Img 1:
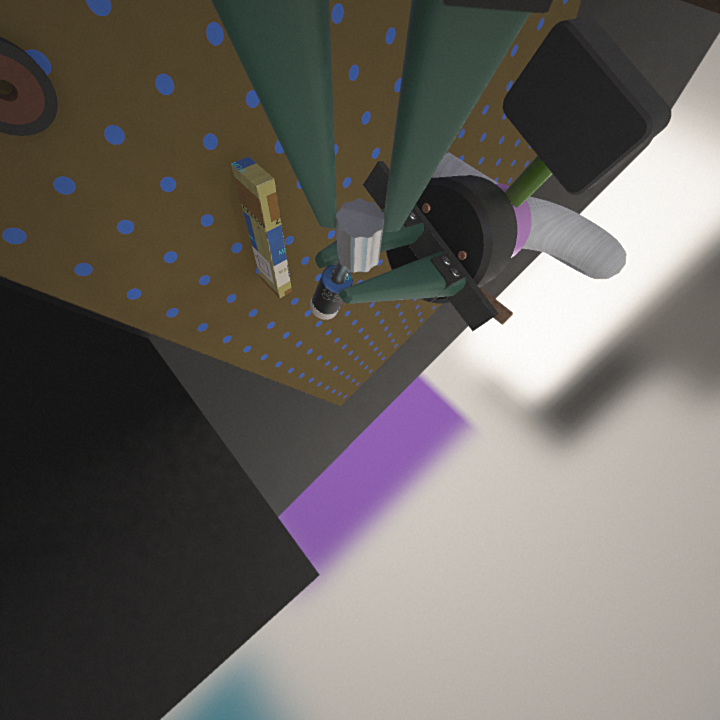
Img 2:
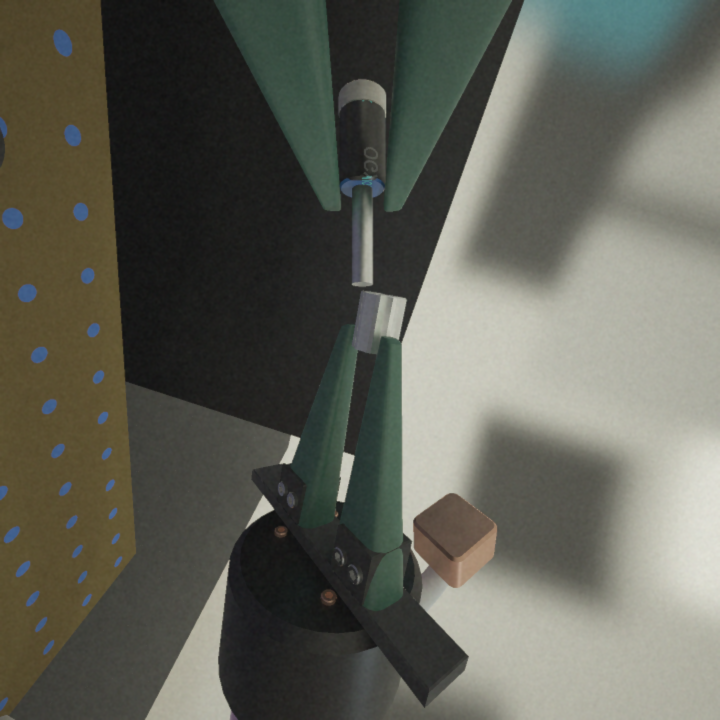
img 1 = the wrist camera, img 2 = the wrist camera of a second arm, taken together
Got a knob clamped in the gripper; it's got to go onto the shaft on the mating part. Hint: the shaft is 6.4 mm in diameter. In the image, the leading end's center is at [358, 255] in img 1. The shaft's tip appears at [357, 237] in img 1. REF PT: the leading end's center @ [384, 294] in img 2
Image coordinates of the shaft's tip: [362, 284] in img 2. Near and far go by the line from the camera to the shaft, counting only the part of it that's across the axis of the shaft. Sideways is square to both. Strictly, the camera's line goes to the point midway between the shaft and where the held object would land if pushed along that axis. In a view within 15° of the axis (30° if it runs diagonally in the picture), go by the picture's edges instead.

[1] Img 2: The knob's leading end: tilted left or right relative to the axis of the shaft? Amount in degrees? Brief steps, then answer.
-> Leading end at [384, 294]
10 mm back along its center line: [378, 324]
If it were straight, that would be at [384, 325]
The difference has a component of 5.4 px left
At about 3.04 px/mm, that's 5.4 / 3.04 = 1.8 mm
Its back end leans asin(1.8 / 10) = 10° that way, so its leading end points right
=> Right, 10°
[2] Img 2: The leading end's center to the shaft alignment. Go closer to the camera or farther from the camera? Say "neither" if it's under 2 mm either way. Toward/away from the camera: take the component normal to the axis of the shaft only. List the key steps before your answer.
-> Img 2: leading end at [384, 294], shaft at [362, 284]
Img 1: leading end at [358, 255], shaft at [357, 237]
Let g be the gap along the axis, d the offset away from img 2's camera, and s the offset to the right in img 2
s ≈ 7.0 mm
In img 2 it looks 3.3 mm out along the axis: 0.98 g + 0.21 d - 0.01 s = 3.3
In img 1 it looks -5.1 mm out along the axis: 0.66 g - 0.65 d - 0.38 s = -5.1
Solving: g = 2.2 mm, d = 6.0 mm
=> Closer
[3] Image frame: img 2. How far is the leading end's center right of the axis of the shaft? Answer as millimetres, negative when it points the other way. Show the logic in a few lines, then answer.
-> Leading end at [384, 294], shaft at [362, 284]
Gap along the axis ≈ 2.1 mm
Pushed straight on, it lands at [384, 288]
Its miss has a component of 22.2 px right
Scale that way ≈ 3.15 px/mm
Offset = 22.2 / 3.15 = 7.0 mm
=> 7.0
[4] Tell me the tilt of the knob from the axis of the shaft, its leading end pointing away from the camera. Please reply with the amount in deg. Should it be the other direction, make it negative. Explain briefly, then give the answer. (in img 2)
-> If it were straight, the knob would be seen about 80° from end-on
It's seen about 91° from end-on
Its back end leans 91 - 80 = 11° farther from the camera, so its leading end points closer to the camera
=> -11
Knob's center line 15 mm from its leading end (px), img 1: [360, 226]
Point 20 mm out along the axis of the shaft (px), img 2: [362, 348]
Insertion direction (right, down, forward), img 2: [0.00, -1.00, 0.00]
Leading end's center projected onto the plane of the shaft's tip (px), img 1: [356, 258]
